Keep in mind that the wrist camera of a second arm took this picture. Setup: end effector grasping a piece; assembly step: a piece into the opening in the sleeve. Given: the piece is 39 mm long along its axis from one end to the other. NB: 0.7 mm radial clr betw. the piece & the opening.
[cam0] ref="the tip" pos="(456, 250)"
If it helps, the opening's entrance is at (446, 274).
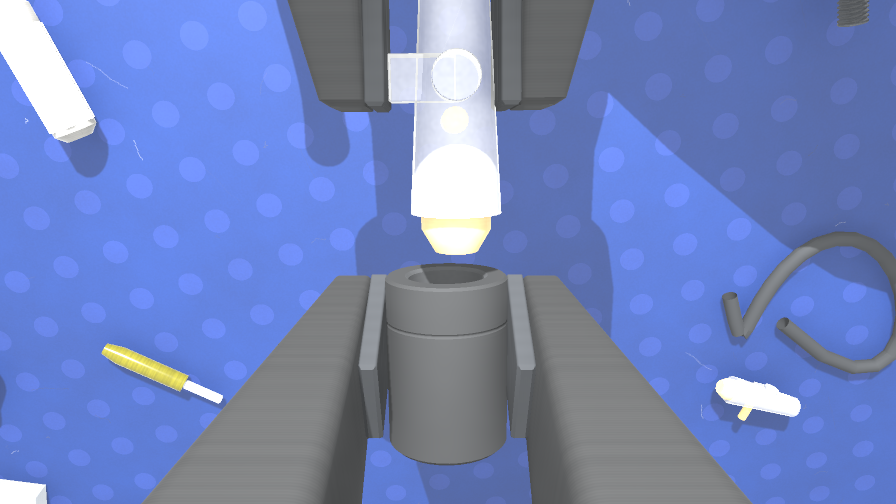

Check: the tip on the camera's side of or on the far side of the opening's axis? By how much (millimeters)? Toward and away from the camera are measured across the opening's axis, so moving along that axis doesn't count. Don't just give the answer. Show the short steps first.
Tip at (456, 250), opening at (446, 274)
Gap along the axis ≈ 4.1 mm
Pushed straight in, it lands at (456, 278)
Its miss has a component of 4.3 px towards the camera
Scale that way ≈ 1.5 px/mm
Offset = 4.3 / 1.5 = 2.9 mm
Final answer: 2.9 mm to the camera's side

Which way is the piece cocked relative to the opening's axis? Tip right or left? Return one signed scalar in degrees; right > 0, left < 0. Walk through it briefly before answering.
Tip at (456, 250)
30 mm back along its center line: (454, 29)
If it were straight, that would be at (454, 29)
The difference has a component of 0.0 px right
At about 7.51 px/mm, that's 0.0 / 7.51 = 0.0 mm
Its rear end leans asin(0.0 / 30) = 0° that way
Final answer: 0

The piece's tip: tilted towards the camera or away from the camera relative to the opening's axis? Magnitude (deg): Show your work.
Tip at (456, 250)
30 mm back along its center line: (454, 29)
If it were straight, that would be at (454, 29)
The difference has a component of 0.0 px towards the camera
At about 1.19 px/mm, that's 0.0 / 1.19 = 0.0 mm
Its rear end leans asin(0.0 / 30) = 0° that way
Final answer: 0 degrees
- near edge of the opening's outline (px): (445, 283)
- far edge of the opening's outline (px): (446, 266)
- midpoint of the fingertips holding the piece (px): (442, 108)
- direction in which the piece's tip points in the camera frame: [0.01, 0.98, 0.18]
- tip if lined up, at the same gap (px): (445, 247)
